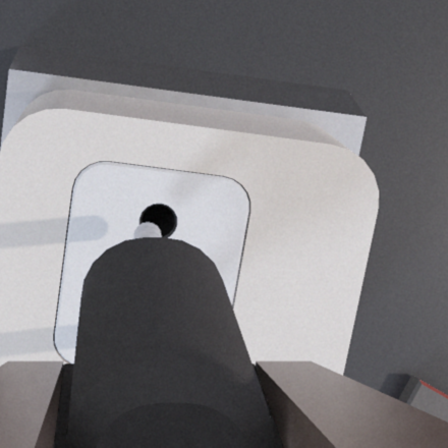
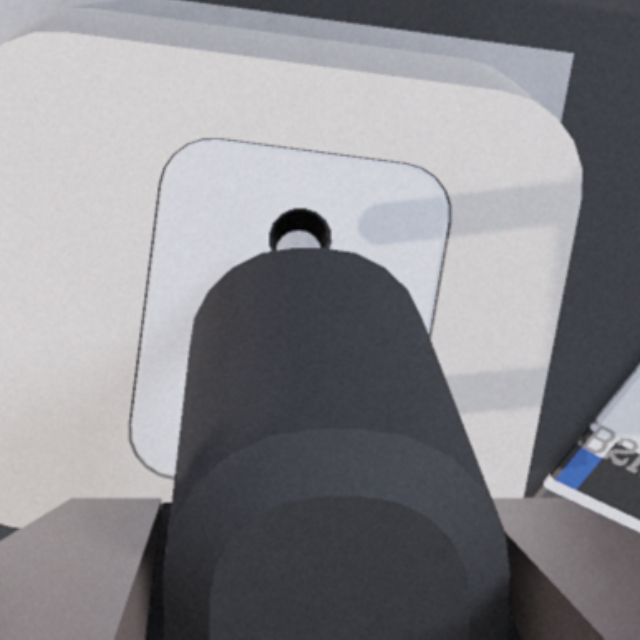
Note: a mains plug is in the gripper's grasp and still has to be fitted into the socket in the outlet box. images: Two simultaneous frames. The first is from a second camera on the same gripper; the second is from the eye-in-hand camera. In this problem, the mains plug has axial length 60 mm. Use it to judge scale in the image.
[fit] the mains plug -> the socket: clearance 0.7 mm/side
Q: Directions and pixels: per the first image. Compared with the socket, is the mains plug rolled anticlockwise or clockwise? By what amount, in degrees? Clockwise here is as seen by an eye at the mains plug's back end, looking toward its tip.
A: anticlockwise, 8 deg

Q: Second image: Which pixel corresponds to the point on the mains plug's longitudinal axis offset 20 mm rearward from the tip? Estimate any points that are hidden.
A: (306, 425)

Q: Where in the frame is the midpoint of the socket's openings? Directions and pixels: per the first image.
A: (150, 274)

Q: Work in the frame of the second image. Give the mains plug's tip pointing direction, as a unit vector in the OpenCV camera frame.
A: [0.00, -0.22, 0.98]

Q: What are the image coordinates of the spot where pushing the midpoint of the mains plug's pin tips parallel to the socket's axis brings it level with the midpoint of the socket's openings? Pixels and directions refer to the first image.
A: (145, 276)

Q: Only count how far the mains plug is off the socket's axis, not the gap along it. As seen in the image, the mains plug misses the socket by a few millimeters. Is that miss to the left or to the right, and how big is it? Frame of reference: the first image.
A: To the left, 1 mm

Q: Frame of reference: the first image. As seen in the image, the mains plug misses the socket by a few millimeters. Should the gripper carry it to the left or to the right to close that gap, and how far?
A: To the right, 1 mm

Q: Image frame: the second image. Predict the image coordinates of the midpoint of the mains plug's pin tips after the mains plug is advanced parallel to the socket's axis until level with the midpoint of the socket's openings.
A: (295, 322)

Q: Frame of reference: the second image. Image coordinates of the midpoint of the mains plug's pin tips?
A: (297, 343)

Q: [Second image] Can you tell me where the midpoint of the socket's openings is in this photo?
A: (287, 325)

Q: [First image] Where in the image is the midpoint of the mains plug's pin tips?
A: (146, 289)

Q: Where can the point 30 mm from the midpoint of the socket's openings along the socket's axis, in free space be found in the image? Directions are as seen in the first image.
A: (159, 355)

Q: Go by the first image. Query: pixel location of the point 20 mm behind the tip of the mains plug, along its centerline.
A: (152, 344)

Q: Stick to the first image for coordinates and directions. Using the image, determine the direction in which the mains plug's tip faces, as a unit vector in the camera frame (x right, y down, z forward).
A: [0.00, -0.22, 0.98]
